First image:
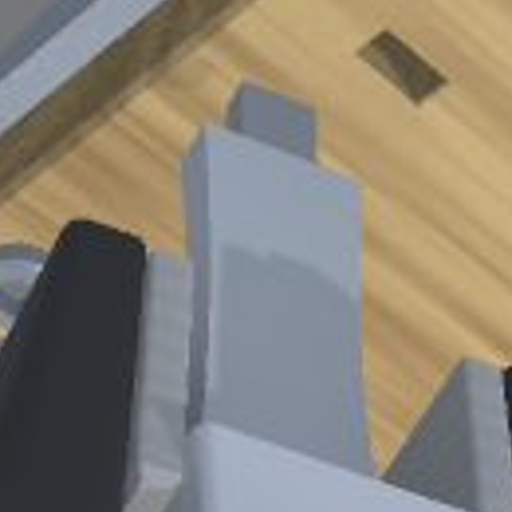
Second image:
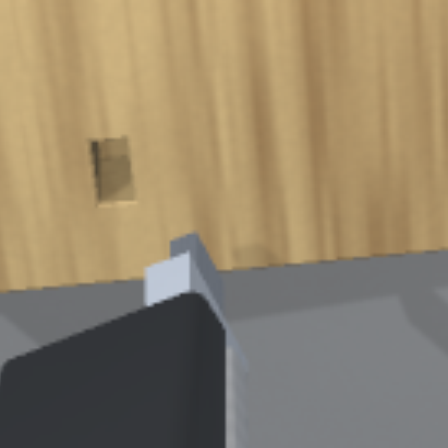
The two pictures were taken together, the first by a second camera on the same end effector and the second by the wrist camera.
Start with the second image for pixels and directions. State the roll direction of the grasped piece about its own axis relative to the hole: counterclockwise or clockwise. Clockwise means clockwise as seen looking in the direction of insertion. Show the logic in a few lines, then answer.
Across its leading end, its midline runs from (183, 264) to (210, 255)
Matched to the hole, that would run from (182, 260) to (211, 258)
So it's rolled about 18° counterclockwise
Final answer: counterclockwise
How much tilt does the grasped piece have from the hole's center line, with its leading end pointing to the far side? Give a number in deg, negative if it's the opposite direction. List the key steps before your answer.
Leading end at (196, 259)
10 mm back along its center line: (196, 351)
If it were straight, that would be at (202, 353)
The difference has a component of 1.2 px to the near side
At about 11.87 px/mm, that's 1.2 / 11.87 = 0.1 mm
Its rear end leans asin(0.1 / 10) = 1° that way, so its leading end points to the far side
Final answer: 1
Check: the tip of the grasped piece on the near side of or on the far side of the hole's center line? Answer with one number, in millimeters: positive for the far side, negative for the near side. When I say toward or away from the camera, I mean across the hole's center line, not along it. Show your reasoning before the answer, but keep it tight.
The second image: leading end at (196, 259), hole at (113, 172)
The first image: leading end at (271, 105), hole at (400, 68)
Let g be the gap along the axis, d the offset away from the second image's camera, and s the offset to the right in the second image
s ≈ 5.8 mm
In the second image it looks 6.1 mm out along the axis: 0.56 g + 0.82 d - 0.03 s = 6.1
In the first image it looks 1.9 mm out along the axis: 0.61 g - 0.63 d + 0.48 s = 1.9
Solving: g = 3.8 mm, d = 5.1 mm
Final answer: 5.1
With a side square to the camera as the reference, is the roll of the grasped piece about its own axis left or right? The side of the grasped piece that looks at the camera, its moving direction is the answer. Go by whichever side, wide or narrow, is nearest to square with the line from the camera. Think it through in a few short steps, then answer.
Across its leading end, its midline runs from (183, 264) to (210, 255)
Square to the camera, that would run from (182, 259) to (211, 259)
So it's rolled about 24° left
Final answer: left
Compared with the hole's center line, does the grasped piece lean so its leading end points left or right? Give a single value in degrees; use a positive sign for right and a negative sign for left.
2
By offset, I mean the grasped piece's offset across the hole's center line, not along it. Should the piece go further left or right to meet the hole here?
left
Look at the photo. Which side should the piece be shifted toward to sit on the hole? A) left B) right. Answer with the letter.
A
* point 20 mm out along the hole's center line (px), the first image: (409, 304)
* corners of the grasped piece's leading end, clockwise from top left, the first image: (242, 78), (315, 107), (300, 132), (227, 103)
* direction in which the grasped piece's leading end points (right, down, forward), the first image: [-0.01, -0.50, 0.86]
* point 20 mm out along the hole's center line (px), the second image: (111, 359)
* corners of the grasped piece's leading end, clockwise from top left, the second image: (170, 239), (196, 229), (223, 280), (197, 289)
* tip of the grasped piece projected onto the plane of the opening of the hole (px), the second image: (194, 227)
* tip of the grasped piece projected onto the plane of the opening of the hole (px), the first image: (273, 65)
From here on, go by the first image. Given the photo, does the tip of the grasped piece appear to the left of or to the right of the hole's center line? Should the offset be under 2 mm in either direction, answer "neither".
left
